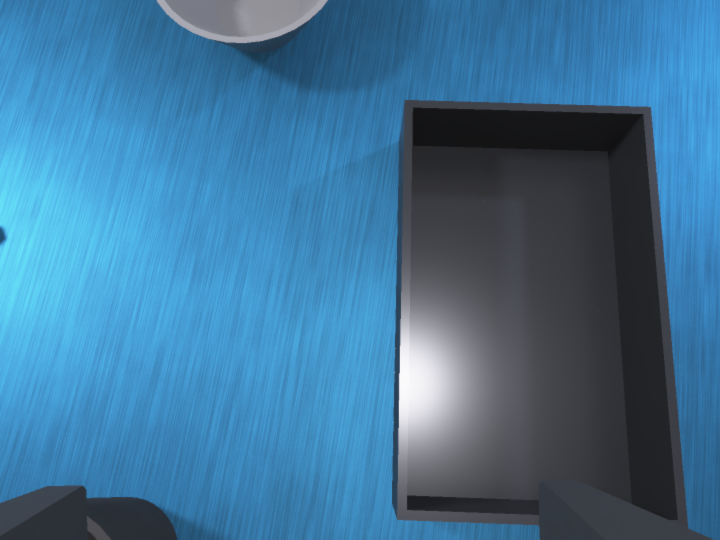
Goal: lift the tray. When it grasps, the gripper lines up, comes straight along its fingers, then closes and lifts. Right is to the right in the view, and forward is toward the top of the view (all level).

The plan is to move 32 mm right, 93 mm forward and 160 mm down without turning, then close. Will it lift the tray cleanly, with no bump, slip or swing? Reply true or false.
true
